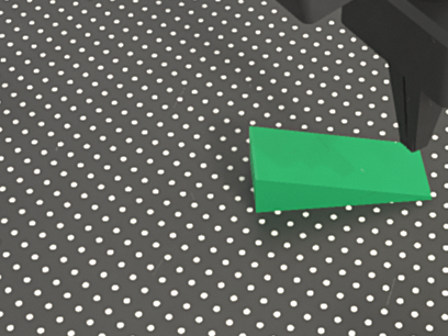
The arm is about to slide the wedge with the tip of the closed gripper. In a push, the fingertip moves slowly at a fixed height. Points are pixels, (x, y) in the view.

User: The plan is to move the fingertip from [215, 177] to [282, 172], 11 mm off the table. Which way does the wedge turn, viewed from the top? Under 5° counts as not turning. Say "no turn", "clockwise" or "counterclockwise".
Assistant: no turn
